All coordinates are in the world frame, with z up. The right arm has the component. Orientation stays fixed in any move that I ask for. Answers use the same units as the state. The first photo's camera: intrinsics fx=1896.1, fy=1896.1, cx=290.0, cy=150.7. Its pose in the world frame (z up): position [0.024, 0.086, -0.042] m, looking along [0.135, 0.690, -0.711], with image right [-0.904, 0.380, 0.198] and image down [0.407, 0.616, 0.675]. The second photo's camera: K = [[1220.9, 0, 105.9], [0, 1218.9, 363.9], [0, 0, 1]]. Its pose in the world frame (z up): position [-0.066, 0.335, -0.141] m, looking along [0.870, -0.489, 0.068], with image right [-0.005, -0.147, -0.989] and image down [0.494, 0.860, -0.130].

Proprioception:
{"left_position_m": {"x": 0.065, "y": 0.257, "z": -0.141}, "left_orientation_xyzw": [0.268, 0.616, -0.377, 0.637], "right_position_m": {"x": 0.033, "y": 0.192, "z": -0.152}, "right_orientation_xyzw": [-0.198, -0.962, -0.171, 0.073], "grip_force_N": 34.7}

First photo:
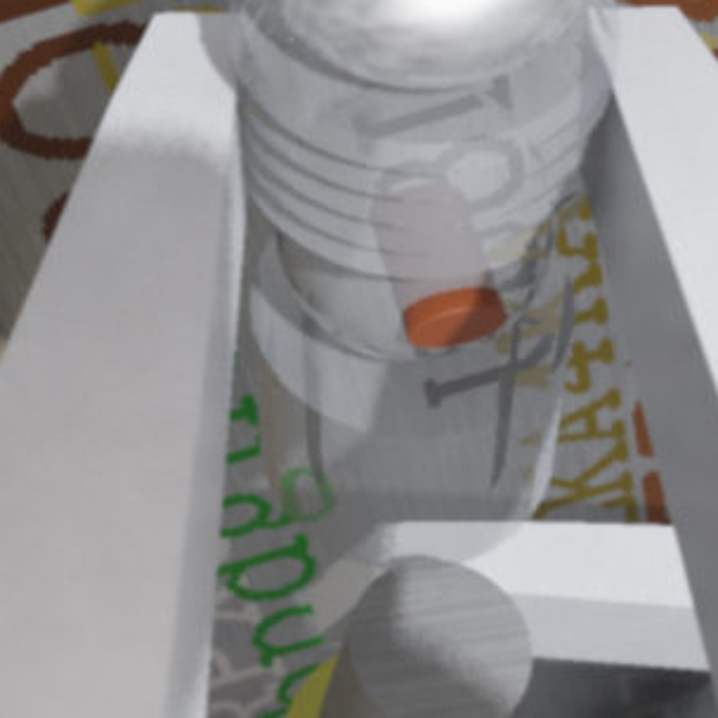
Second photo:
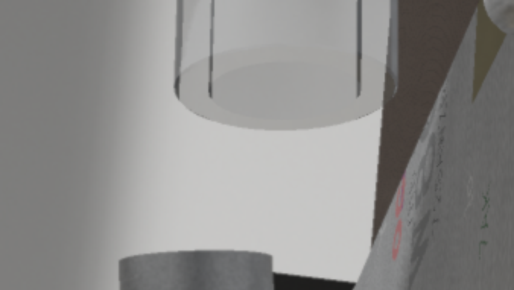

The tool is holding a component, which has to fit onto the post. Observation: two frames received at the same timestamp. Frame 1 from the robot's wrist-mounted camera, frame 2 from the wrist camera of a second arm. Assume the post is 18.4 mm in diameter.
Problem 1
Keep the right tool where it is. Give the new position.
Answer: {"x": 0.033, "y": 0.192, "z": -0.152}
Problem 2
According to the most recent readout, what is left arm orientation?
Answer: [0.268, 0.616, -0.377, 0.637]
